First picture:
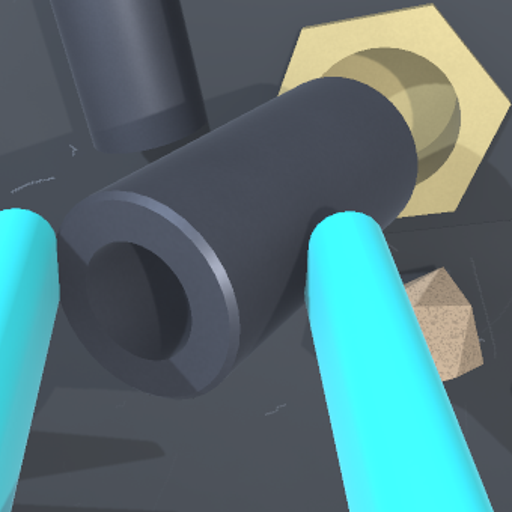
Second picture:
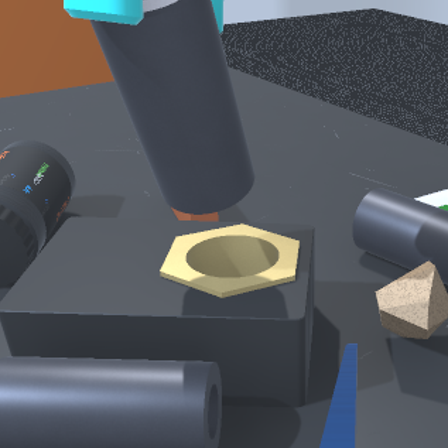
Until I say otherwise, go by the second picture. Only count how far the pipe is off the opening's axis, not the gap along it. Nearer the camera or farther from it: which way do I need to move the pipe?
Farther from it.

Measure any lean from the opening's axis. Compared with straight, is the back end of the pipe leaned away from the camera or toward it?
Toward the camera

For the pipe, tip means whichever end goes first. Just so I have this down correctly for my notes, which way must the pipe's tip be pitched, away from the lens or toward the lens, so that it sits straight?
Toward

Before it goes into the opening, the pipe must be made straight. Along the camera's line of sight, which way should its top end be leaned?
Away from the camera

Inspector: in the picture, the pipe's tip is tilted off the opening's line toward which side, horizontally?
Right

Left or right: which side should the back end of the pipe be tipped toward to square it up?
Right

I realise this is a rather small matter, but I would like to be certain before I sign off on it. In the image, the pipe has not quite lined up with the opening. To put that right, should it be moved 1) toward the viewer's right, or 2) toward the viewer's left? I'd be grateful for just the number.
1

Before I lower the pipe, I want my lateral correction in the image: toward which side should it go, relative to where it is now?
The right.

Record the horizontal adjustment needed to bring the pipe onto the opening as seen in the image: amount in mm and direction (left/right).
7.5 mm right
